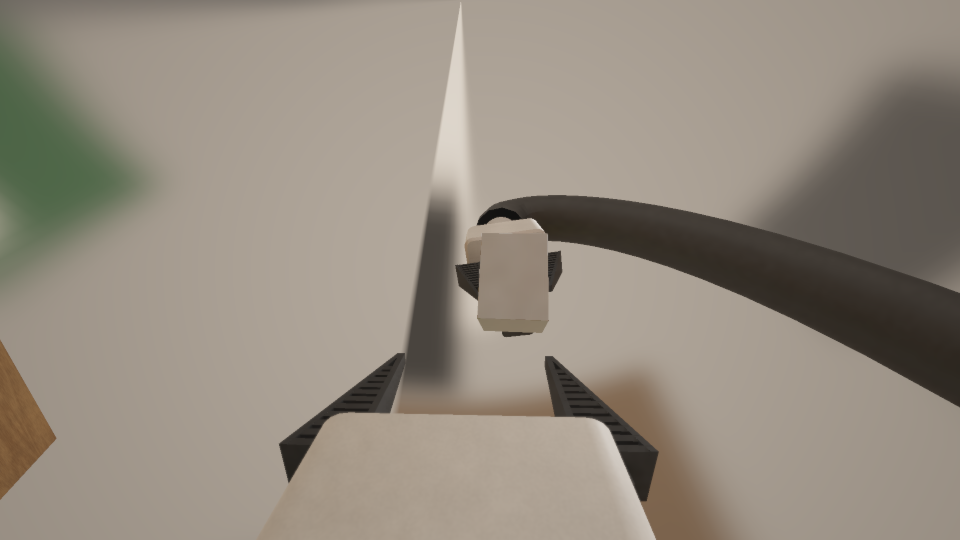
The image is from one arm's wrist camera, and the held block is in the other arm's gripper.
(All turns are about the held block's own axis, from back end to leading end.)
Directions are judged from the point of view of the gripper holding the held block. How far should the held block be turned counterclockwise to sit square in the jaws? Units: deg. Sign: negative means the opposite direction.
-9
